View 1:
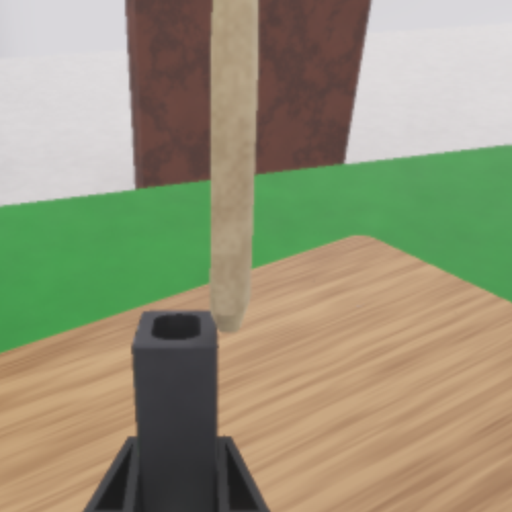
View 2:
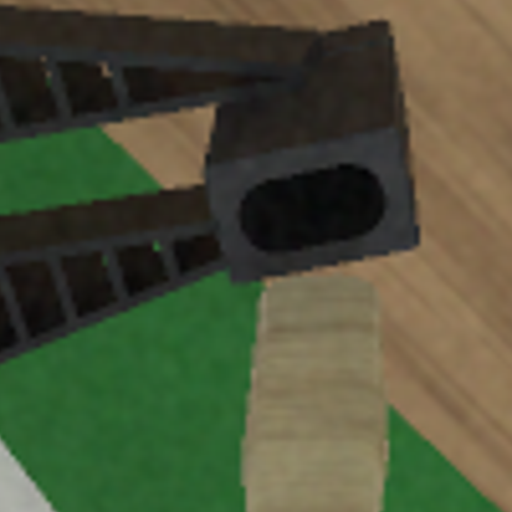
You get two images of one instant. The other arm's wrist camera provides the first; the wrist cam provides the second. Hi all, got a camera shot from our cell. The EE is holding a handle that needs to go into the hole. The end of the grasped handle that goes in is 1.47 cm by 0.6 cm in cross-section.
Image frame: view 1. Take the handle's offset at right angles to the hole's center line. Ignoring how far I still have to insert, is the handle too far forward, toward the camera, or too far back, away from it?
It's too far forward.

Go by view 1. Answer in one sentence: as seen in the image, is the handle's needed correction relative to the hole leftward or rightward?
Its needed correction is leftward.

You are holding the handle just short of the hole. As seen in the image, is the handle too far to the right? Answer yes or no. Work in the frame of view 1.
Yes

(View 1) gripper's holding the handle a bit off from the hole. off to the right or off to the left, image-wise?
to the right
